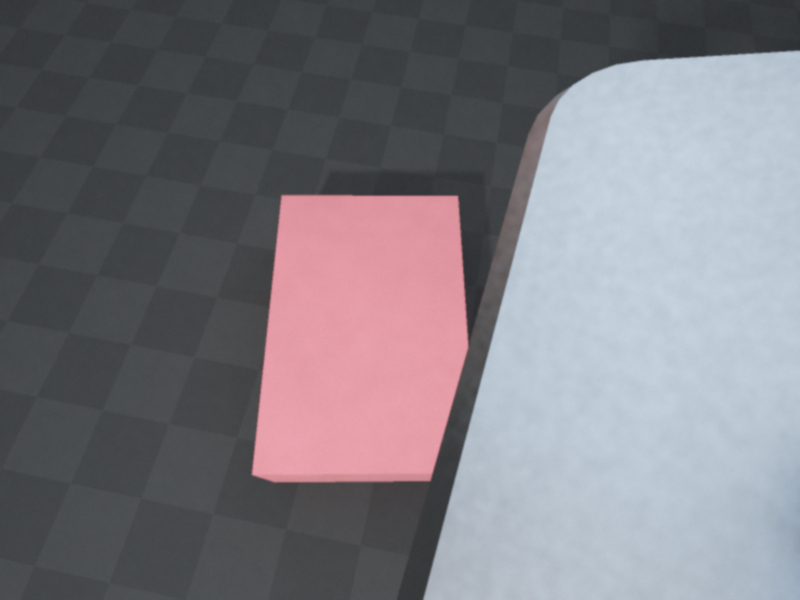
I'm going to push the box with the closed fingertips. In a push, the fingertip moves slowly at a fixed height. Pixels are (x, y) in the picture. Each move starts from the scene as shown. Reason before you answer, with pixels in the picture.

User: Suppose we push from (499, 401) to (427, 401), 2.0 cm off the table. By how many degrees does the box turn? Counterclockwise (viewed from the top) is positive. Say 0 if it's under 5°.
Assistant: Center of mass: (369, 334)
Looking along the push, its line passes 3.9 cm left of the center of mass.
Pushing on the left turns it clockwise.
Answer: -15

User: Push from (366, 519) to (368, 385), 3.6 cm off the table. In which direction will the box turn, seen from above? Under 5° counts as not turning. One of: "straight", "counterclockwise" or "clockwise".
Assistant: Center of mass: (369, 334)
The line of the push goes through the center of mass.
That leaves almost no lever to turn it.
Answer: straight

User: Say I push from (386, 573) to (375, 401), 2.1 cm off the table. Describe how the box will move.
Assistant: Center of mass: (369, 334)
Looking along the push, its line passes 0.1 cm right of the center of mass.
That leaves almost no lever to turn it.
Answer: It slides along with almost no turn.

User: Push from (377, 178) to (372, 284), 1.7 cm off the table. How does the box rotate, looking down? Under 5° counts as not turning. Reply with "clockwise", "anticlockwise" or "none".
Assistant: Center of mass: (369, 334)
The line of the push goes through the center of mass.
That leaves almost no lever to turn it.
Answer: none
